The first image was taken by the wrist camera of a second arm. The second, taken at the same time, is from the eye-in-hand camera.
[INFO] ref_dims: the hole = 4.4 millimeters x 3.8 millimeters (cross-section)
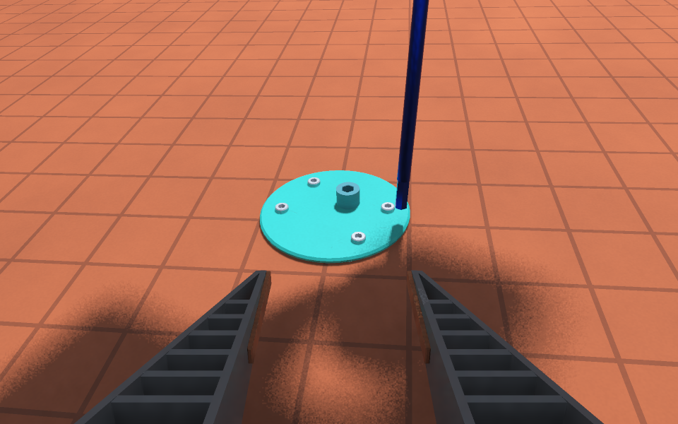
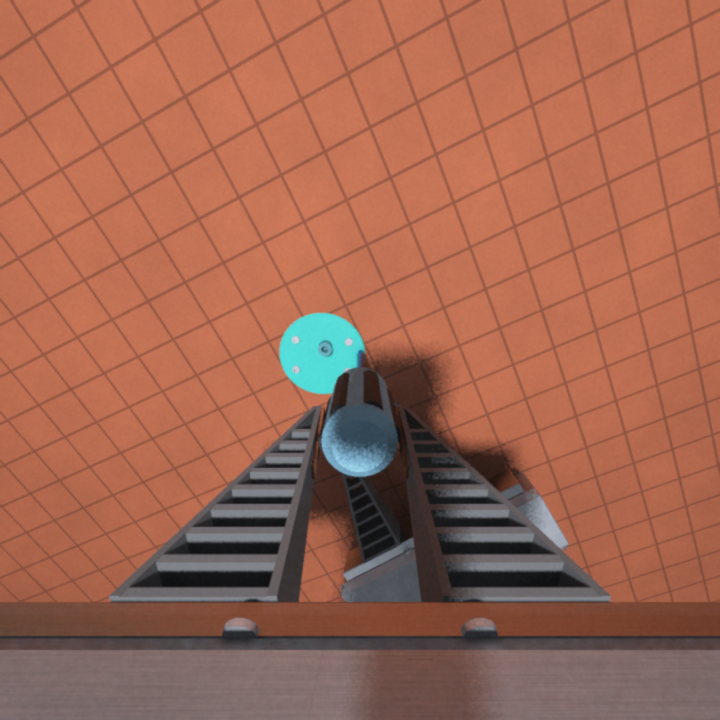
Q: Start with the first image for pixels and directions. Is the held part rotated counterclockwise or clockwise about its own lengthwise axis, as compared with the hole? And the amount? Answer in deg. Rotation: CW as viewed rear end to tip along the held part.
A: Can't tell exactly from this view: somewhere between 2.0 degrees clockwise and 33.0 degrees counterclockwise. I'd look again from closer, or from another side.

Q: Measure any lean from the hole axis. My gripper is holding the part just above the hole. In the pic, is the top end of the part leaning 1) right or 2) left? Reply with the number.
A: 1

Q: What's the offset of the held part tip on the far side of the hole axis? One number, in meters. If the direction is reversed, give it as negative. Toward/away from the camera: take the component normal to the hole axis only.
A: -0.0116

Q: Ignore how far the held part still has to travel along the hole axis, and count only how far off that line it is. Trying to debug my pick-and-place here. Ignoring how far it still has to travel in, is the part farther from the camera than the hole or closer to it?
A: Closer

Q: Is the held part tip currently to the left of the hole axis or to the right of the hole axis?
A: right

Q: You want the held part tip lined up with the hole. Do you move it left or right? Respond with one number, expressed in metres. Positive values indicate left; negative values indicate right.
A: 0.0176

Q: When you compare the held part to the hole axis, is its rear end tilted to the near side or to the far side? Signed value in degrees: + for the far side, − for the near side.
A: 7.0

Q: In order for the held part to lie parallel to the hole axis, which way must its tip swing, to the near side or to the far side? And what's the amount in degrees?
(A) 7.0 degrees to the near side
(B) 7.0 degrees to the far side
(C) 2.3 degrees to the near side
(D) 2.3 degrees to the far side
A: B
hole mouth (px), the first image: (347, 188)
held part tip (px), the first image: (400, 207)
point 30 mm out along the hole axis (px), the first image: (344, 108)
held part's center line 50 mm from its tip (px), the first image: (416, 48)
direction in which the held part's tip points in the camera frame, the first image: [-0.03, 0.87, 0.50]
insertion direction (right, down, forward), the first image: [0.04, 0.80, 0.60]
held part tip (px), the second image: (360, 352)
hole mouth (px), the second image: (324, 349)
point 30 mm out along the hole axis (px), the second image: (319, 368)
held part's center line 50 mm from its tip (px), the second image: (360, 373)
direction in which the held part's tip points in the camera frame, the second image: [0.00, -0.21, 0.98]
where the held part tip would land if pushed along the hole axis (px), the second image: (360, 352)
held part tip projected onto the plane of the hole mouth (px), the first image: (400, 208)
